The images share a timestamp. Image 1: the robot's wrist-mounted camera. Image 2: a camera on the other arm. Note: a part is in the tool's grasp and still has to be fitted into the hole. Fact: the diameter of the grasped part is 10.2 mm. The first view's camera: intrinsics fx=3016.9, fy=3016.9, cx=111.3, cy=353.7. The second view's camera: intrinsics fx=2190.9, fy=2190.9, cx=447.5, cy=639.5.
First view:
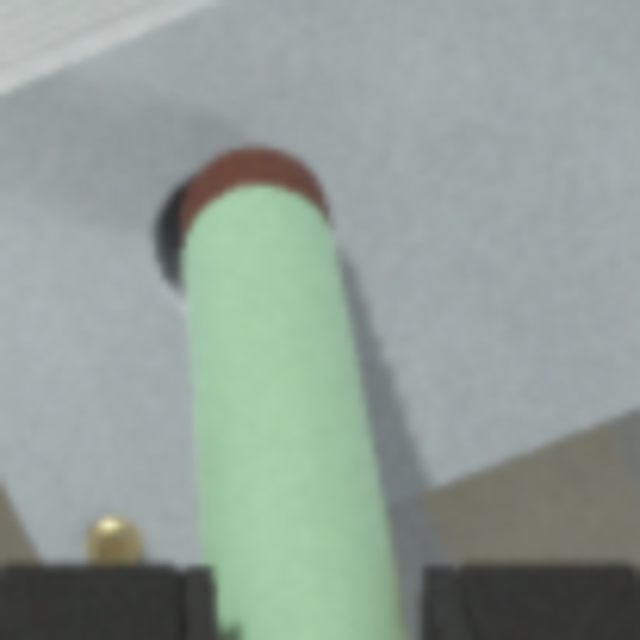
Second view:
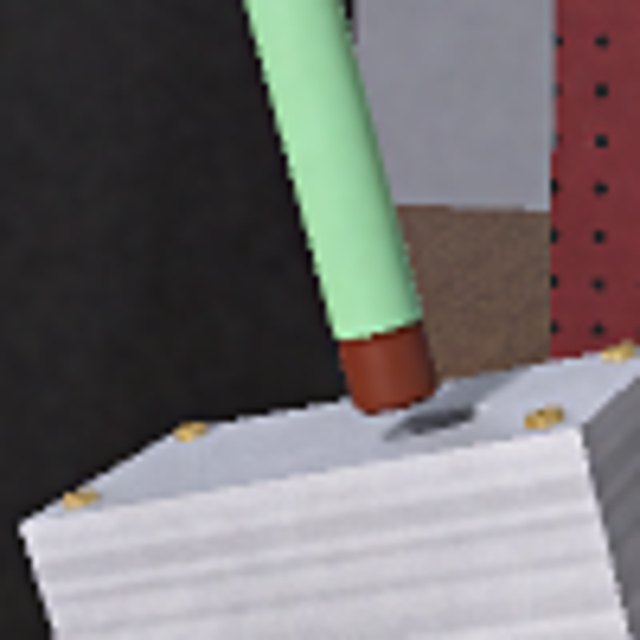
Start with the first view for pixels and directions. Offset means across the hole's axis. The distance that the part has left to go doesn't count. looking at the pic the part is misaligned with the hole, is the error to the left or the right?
to the right
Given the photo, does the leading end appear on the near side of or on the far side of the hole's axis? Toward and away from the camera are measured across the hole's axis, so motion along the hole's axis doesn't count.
near side
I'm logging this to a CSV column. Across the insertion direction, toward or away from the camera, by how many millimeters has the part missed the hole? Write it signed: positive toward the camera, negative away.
3.9
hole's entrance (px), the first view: (241, 247)
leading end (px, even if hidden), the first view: (254, 210)
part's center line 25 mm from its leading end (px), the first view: (271, 351)
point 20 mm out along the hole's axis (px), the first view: (253, 357)
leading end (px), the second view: (399, 404)
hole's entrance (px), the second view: (434, 420)
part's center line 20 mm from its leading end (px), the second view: (354, 232)
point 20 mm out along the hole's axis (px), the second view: (390, 251)
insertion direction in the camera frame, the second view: [0.25, 0.93, 0.28]
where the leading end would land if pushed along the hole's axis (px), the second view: (406, 431)
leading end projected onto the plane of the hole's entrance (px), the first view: (252, 194)
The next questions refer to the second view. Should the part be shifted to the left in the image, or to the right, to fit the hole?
It should be shifted to the right.
